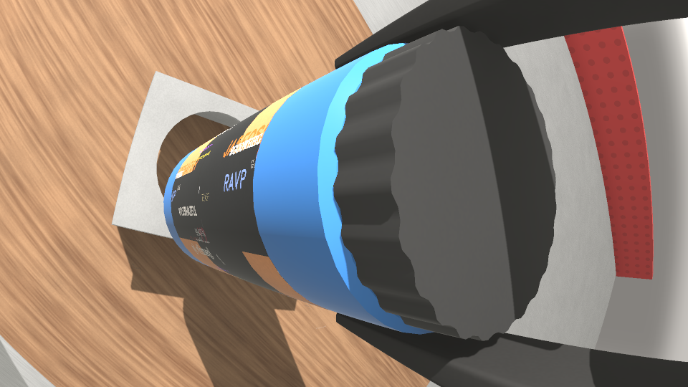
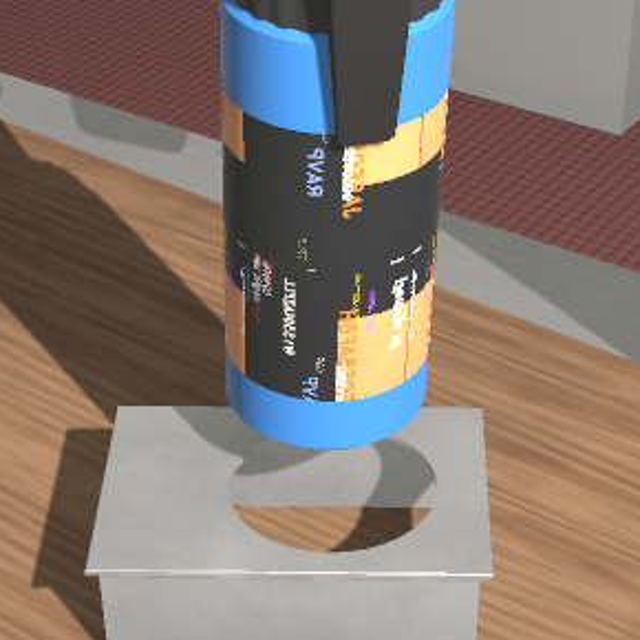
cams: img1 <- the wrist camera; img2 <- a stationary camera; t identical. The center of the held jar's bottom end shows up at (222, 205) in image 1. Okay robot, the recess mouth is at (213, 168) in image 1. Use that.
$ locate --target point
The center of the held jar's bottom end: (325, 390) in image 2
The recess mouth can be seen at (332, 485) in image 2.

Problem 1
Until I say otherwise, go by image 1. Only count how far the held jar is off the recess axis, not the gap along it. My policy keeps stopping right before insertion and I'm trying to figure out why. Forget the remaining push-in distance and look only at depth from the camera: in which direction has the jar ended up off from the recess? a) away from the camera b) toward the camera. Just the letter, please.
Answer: b
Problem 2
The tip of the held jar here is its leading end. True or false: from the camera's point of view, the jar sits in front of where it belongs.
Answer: True
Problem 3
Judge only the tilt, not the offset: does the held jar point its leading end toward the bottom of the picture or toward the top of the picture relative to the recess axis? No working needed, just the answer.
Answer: Down
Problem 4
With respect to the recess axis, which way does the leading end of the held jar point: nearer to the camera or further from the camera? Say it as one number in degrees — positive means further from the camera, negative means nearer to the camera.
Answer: 1
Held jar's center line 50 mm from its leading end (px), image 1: (268, 201)
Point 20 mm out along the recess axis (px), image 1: (226, 166)
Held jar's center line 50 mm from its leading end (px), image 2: (329, 249)
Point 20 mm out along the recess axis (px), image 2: (332, 431)
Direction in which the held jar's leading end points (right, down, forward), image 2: [0.01, 0.74, 0.68]
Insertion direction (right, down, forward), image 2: [0.04, 0.77, 0.64]
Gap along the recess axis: 21.4 mm
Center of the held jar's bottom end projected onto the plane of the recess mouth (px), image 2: (326, 448)
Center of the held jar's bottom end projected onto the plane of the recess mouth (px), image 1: (209, 203)
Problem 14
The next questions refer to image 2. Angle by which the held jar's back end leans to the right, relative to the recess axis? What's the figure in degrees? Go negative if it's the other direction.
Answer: 2
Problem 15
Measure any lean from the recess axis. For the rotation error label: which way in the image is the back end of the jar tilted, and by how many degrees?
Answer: Right, 2°
